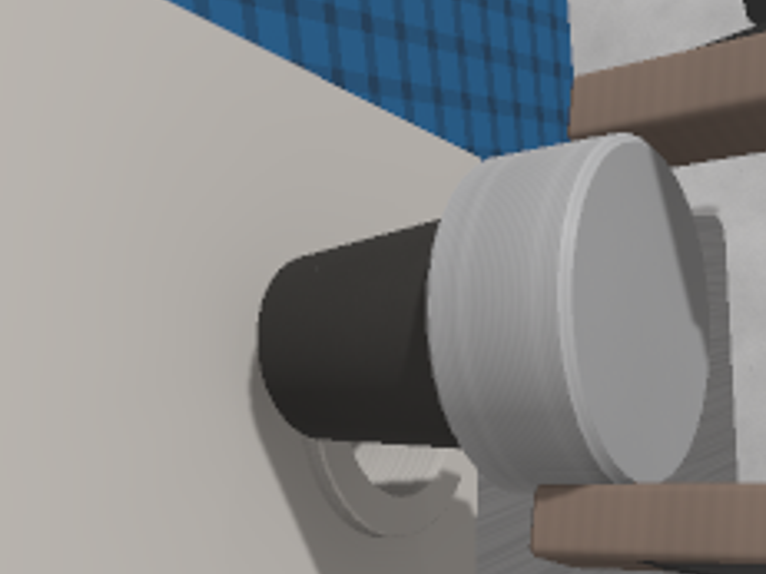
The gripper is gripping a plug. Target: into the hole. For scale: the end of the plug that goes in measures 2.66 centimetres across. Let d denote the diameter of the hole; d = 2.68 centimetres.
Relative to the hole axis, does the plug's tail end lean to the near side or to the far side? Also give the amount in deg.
0°
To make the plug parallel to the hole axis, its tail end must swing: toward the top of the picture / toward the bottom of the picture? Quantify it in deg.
0°
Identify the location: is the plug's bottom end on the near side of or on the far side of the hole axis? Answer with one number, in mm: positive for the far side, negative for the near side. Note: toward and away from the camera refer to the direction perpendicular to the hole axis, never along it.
-19.7
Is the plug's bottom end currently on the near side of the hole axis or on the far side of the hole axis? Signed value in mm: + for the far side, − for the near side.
-19.7
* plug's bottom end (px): (319, 348)
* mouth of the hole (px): (401, 403)
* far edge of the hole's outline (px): (452, 397)
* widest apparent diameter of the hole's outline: 188 px
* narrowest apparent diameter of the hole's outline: 109 px
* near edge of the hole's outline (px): (343, 409)
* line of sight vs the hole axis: 54°
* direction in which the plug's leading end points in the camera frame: [-0.83, -0.02, 0.56]
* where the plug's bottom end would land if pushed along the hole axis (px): (307, 349)
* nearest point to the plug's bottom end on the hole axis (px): (413, 402)
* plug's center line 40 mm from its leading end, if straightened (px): (606, 321)
